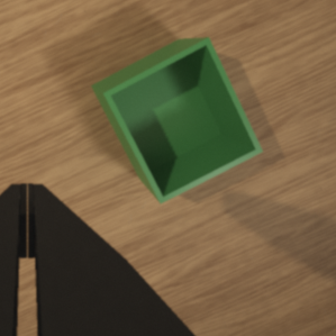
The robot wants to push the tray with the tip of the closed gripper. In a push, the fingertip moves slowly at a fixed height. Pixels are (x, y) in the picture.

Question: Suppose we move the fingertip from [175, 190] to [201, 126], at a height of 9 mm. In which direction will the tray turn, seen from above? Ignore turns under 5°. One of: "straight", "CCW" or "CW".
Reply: CCW
